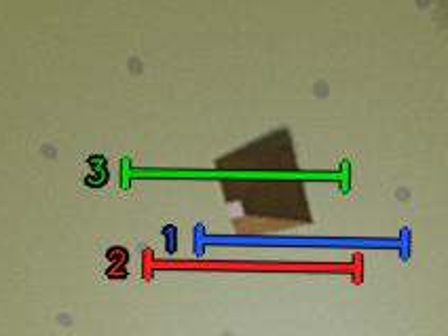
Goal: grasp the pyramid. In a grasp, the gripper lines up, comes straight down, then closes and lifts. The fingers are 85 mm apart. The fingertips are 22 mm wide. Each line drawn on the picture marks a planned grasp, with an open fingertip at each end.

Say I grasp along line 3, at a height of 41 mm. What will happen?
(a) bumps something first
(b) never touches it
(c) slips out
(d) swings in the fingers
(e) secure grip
e
